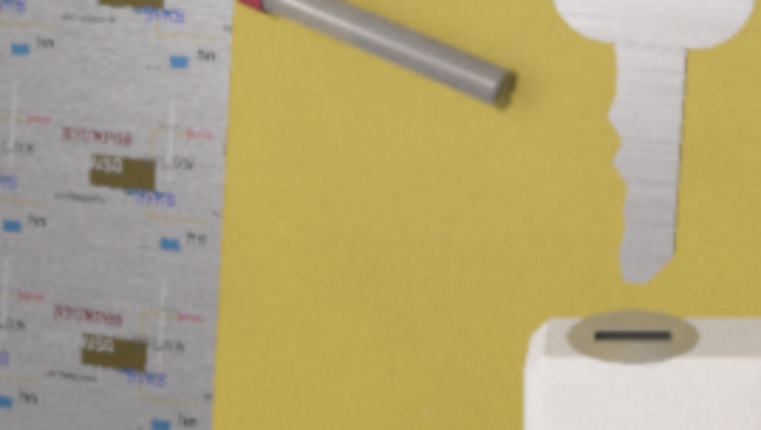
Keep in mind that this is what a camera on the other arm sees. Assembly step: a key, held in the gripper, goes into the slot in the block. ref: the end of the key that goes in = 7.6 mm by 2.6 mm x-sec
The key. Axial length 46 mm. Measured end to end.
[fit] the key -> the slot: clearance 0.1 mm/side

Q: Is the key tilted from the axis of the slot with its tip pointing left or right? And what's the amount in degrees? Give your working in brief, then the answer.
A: Tip at (636,279)
20 mm back along its center line: (647,91)
If it were straight, that would be at (636,93)
The difference has a component of 11.6 px right
At about 9.68 px/mm, that's 11.6 / 9.68 = 1.2 mm
Its back end leans asin(1.2 / 20) = 3° that way, so its tip points left
So: Left, 3°
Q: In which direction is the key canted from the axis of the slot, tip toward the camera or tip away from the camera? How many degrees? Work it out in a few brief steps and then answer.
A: If it were straight, the key would be seen about 69° from end-on
It's seen about 72° from end-on
Its back end leans 72 - 69 = 3° away from the camera, so its tip points toward the camera
So: Toward, 3°
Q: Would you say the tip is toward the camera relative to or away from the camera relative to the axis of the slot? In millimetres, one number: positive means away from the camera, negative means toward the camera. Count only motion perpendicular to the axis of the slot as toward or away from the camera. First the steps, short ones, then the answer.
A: Tip at (636,279), slot at (632,336)
Gap along the axis ≈ 4.3 mm
Pushed straight in, it lands at (636,318)
Its miss has a component of 17.8 px away from the camera
Scale that way ≈ 3.84 px/mm
Offset = 17.8 / 3.84 = 4.6 mm
So: 4.6
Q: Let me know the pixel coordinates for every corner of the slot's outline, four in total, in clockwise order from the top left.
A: (595,330), (670,330), (671,341), (594,341)
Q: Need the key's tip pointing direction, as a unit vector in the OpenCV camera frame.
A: [-0.06, 0.99, 0.10]
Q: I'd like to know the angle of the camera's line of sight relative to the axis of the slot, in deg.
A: 67°
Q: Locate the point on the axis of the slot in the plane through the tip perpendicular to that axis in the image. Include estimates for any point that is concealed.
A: (632,295)
